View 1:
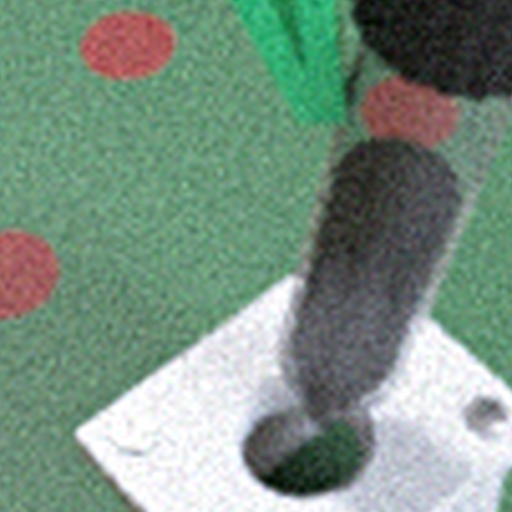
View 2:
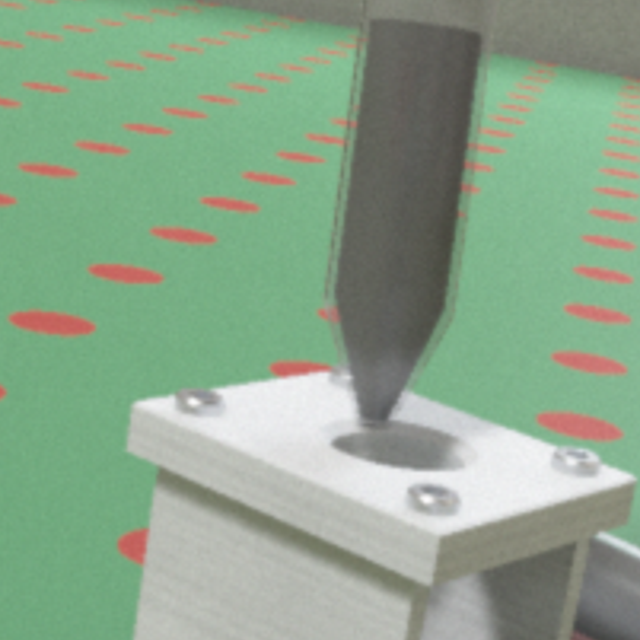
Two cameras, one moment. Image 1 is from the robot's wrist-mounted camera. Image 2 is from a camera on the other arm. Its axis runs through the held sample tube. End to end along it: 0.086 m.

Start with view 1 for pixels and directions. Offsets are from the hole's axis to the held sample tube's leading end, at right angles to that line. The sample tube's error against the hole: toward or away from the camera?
Away
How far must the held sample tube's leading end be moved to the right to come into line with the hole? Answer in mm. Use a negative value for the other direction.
-3
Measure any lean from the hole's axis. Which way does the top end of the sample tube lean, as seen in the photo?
Right
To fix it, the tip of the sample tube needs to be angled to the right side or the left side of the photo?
It needs to be angled to the right side.
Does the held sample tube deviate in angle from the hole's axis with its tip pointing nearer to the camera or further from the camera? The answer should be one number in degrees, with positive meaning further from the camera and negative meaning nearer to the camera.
0
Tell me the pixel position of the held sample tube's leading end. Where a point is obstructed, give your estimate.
[321, 412]
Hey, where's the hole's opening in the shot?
[300, 436]
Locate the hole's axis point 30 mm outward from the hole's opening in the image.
[298, 306]
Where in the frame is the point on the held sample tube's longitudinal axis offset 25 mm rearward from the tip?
[357, 305]
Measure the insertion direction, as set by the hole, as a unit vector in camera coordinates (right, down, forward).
[-0.07, 0.64, 0.77]
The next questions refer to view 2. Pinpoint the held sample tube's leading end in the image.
[372, 425]
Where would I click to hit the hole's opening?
[399, 443]
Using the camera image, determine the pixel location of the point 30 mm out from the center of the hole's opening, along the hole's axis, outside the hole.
[442, 196]
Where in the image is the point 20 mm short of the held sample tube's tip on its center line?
[395, 259]
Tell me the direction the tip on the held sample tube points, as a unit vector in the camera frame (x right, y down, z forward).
[-0.14, 0.99, 0.09]
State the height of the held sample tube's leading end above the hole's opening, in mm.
1
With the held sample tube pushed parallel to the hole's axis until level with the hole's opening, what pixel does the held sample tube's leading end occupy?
[371, 434]
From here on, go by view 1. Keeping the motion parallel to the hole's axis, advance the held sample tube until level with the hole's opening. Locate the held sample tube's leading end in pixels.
[321, 416]
